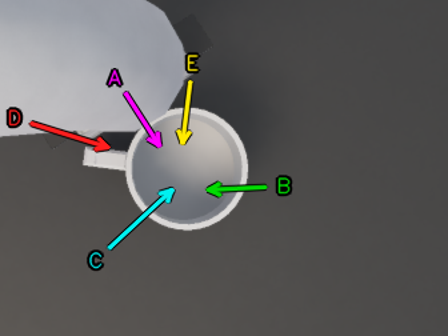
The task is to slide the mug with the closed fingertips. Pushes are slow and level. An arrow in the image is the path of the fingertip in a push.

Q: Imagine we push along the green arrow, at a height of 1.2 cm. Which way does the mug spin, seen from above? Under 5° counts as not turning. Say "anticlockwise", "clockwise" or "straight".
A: clockwise
